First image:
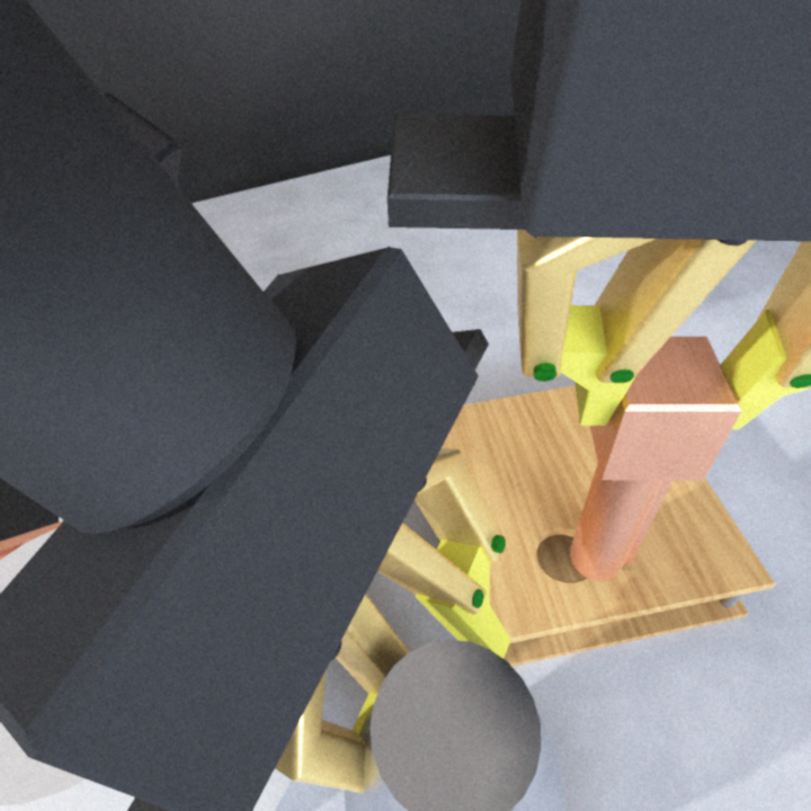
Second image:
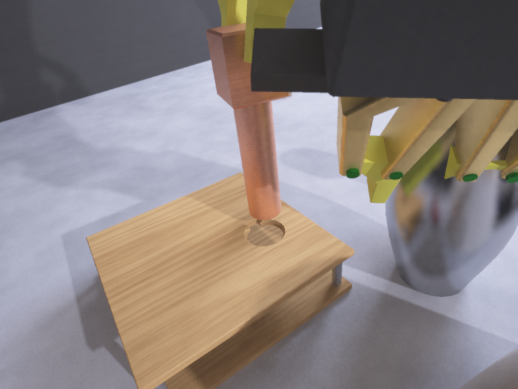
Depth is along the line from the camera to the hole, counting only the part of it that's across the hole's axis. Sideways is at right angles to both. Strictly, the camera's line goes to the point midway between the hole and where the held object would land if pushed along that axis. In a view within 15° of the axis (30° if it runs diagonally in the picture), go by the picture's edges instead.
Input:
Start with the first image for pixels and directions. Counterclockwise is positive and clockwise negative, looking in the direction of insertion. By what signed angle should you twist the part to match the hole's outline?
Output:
+13°
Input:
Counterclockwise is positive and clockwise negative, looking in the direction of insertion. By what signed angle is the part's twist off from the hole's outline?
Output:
-13°
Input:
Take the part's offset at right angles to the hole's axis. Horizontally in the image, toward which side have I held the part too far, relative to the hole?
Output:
The right.
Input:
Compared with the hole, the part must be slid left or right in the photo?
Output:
Left
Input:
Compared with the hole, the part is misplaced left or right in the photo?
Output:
Right
